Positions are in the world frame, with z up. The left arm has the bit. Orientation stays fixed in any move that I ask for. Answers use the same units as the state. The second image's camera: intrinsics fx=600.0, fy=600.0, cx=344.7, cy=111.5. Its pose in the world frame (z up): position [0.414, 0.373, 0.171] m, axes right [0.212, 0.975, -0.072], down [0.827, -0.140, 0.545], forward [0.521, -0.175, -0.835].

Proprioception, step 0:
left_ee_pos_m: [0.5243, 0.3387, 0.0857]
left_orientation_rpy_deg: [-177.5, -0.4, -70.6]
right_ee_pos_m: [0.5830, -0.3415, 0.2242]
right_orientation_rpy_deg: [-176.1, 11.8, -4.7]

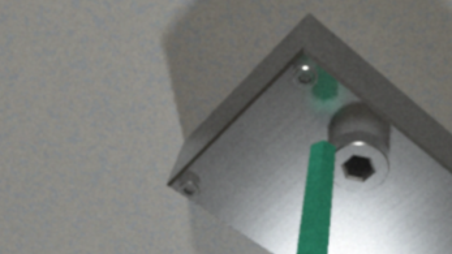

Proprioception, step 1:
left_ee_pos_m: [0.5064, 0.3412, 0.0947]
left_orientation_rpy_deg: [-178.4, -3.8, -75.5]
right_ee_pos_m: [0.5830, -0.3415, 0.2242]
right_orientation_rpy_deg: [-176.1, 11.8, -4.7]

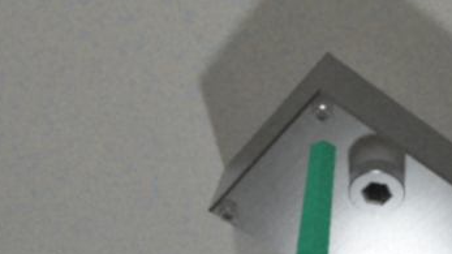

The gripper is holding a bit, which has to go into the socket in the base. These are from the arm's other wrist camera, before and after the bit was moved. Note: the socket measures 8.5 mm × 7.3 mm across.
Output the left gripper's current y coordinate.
0.3412
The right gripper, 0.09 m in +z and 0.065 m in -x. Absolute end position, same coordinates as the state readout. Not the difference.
[0.5180, -0.3415, 0.3142]
